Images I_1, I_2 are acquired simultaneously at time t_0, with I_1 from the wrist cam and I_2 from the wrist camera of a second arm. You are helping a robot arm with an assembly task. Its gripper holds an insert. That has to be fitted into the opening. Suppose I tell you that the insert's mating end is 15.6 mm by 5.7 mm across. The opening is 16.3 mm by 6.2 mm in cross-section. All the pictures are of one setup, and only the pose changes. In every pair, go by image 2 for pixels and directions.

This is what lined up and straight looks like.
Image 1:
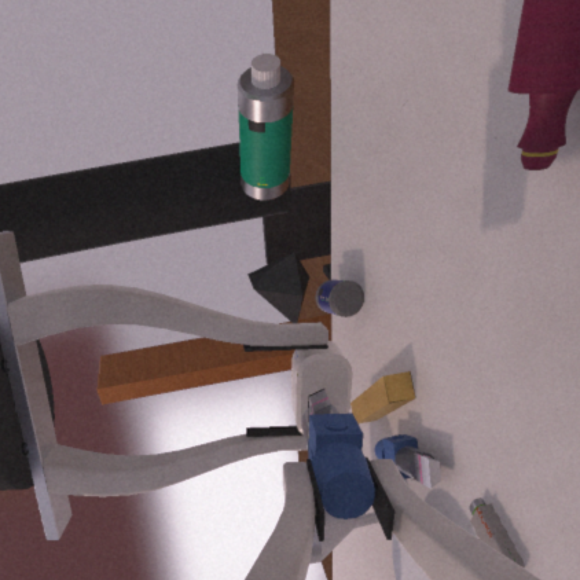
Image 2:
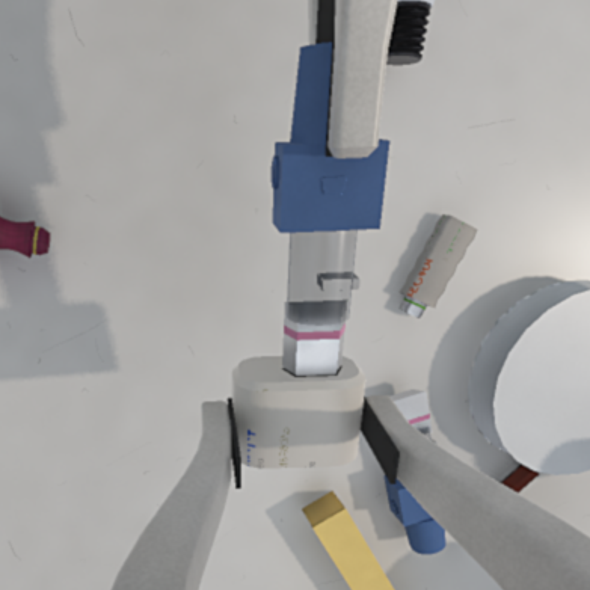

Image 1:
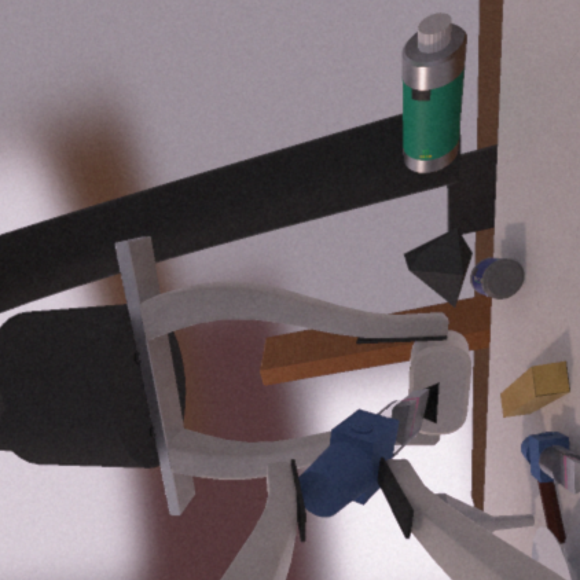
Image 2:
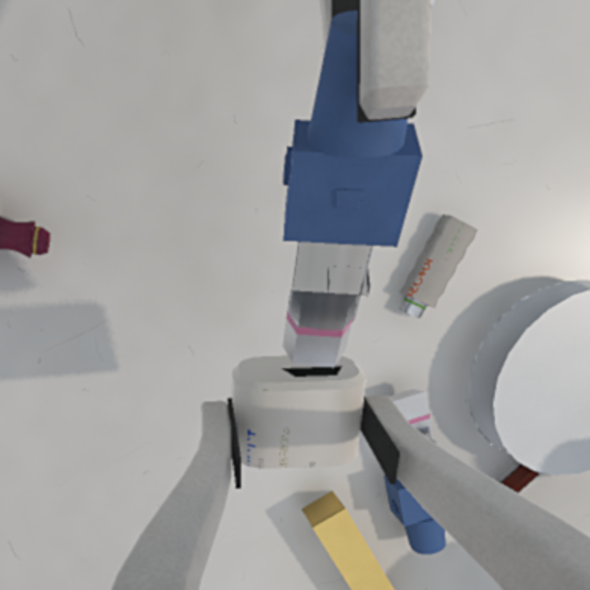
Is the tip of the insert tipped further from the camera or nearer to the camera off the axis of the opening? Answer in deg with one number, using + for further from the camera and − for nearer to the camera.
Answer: 20
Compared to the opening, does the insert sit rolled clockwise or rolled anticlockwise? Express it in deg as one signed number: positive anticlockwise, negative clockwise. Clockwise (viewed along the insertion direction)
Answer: -9
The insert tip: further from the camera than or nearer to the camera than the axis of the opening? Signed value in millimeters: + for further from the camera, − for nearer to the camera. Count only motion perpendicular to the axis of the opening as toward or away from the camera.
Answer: -4.0
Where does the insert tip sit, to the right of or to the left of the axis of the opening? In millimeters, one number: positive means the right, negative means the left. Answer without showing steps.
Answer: -0.3
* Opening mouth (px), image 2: [313, 371]
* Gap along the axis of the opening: 5.3 mm
